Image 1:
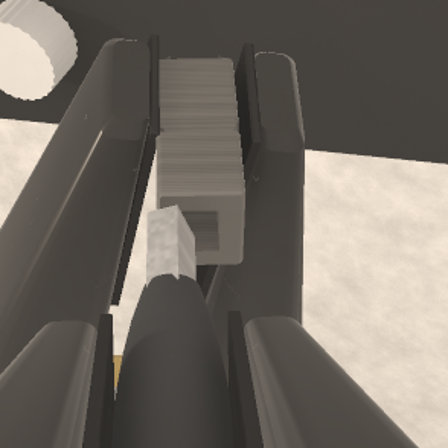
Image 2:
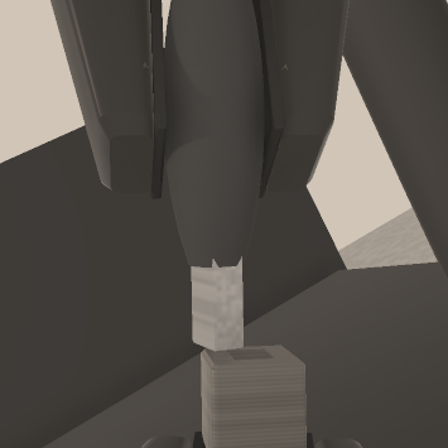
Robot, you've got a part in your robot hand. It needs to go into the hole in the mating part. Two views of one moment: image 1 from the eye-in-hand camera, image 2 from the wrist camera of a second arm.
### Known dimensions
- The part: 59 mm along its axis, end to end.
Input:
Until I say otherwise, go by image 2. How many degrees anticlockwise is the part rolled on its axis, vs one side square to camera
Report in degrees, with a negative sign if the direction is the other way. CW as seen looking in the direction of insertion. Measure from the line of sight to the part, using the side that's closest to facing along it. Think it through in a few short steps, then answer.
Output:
Across its leading end, its midline runs from (203, 346) to (231, 343)
Square to the camera, that would run from (201, 345) to (233, 344)
So it's rolled about 26° anticlockwise
So: 26
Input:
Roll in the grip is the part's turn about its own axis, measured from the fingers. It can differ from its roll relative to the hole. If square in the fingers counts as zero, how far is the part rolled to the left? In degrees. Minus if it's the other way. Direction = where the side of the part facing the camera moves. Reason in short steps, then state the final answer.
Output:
Across its leading end, its midline runs from (203, 346) to (231, 343)
Square in the fingers, that would run from (202, 345) to (233, 344)
So it's rolled about 20° to the right
So: -20
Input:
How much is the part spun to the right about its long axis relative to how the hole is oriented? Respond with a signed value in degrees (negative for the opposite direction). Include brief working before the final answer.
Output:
Across its leading end, its midline runs from (203, 346) to (231, 343)
Matched to the hole, that would run from (202, 345) to (233, 344)
So it's rolled about 20° to the right
So: 20
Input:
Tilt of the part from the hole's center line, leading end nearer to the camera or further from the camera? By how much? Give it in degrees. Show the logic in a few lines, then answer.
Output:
If it were straight, the part would be seen about 82° from end-on
It's seen about 78° from end-on
Its rear end leans 82 - 78 = 4° nearer to the camera, so its leading end points further from the camera
So: Further, 4°
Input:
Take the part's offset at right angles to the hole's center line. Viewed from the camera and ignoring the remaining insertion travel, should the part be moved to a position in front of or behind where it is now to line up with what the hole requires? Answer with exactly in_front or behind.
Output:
in_front
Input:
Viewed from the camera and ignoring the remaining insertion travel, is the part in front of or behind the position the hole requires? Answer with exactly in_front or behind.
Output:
behind
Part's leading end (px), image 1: (171, 223)
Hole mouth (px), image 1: (200, 231)
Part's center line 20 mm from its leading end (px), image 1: (172, 401)
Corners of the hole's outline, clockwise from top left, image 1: (181, 211), (220, 210), (219, 250), (181, 251)
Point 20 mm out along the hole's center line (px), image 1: (208, 399)
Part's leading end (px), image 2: (217, 345)
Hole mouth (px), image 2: (250, 354)
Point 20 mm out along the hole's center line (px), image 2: (246, 158)
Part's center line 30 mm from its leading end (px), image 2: (212, 54)
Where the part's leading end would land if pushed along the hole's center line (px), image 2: (217, 352)
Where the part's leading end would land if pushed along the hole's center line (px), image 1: (171, 218)
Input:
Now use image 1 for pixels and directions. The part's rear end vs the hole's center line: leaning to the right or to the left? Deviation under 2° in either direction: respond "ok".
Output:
ok
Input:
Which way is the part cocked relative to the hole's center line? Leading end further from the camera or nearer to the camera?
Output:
Nearer
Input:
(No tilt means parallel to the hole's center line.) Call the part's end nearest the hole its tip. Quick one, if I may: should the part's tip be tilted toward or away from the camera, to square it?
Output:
Away
